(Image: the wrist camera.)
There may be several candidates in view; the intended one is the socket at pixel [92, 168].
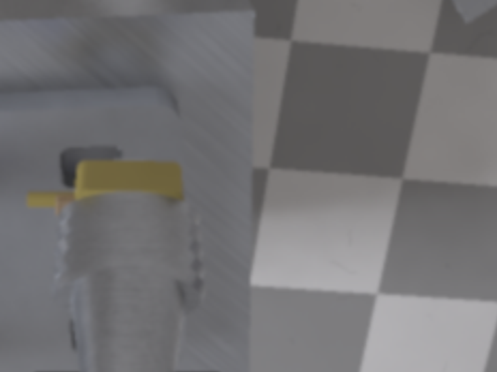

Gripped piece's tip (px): x=129, y=166
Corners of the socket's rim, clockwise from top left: x=61, y=149, x=120, y=147, x=122, y=187, x=63, y=189
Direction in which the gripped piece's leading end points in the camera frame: [0.00, -0.44, 0.90]
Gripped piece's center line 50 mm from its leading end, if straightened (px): x=141, y=309
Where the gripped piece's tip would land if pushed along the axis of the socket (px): x=126, y=129
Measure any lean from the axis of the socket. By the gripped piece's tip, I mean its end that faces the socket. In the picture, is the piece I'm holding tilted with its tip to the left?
No
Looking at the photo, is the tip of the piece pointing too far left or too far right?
It's pointing too far right.
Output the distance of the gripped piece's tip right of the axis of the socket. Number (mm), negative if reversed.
8.1
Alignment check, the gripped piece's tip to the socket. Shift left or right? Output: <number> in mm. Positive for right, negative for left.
-8.1
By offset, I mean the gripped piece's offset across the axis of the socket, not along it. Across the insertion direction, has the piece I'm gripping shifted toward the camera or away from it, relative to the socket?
It has shifted toward the camera.
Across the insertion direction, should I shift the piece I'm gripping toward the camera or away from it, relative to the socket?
I should shift it away from the camera.
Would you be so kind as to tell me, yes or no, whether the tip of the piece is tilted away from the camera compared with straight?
No
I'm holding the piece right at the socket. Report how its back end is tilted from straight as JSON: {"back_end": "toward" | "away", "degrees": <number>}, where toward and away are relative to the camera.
{"back_end": "away", "degrees": 6}
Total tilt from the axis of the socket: 7°
